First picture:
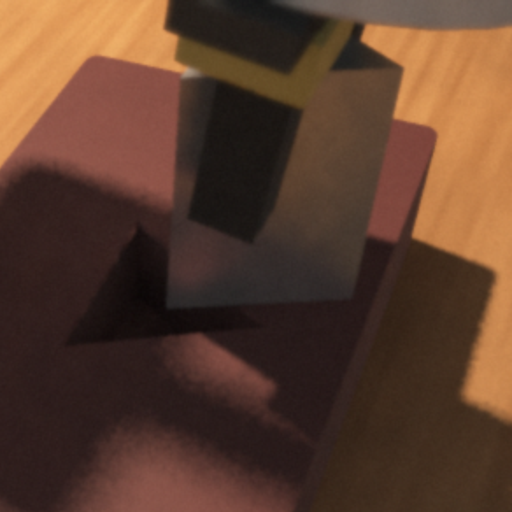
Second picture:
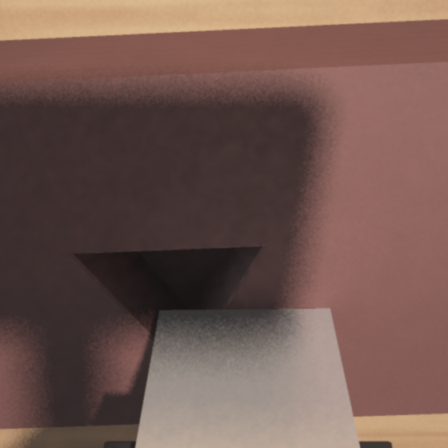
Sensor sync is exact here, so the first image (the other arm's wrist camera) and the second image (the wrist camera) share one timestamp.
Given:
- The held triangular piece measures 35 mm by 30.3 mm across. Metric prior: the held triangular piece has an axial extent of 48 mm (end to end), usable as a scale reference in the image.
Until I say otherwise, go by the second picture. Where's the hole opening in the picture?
(173, 294)

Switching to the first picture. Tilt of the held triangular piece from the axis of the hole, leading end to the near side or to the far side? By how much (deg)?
near side, 0.6°

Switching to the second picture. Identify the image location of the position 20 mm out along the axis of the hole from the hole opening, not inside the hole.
(160, 368)

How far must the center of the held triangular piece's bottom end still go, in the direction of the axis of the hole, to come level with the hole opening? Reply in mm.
0.3 mm

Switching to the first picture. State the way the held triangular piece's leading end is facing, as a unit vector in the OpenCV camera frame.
[0.01, 0.66, 0.75]

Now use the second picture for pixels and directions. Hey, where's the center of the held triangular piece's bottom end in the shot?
(245, 345)

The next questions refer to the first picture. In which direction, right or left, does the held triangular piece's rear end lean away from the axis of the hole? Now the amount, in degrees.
right, 0.6°

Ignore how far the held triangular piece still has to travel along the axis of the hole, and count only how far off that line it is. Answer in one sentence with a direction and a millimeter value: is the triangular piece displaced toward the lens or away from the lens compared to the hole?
It is displaced 9.2 mm away from the lens.

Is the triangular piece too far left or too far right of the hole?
right

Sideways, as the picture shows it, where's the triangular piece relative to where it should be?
Too far right

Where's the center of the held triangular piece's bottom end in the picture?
(250, 268)

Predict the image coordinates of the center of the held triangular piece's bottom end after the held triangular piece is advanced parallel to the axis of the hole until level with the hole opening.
(250, 269)

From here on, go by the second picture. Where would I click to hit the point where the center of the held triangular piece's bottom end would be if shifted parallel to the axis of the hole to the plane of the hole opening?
(245, 344)

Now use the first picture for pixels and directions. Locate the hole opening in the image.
(155, 295)

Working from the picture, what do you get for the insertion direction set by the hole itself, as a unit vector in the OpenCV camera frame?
[0.02, 0.66, 0.75]

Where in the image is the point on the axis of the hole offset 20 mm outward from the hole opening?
(158, 211)

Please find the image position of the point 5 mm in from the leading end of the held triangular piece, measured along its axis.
(253, 248)
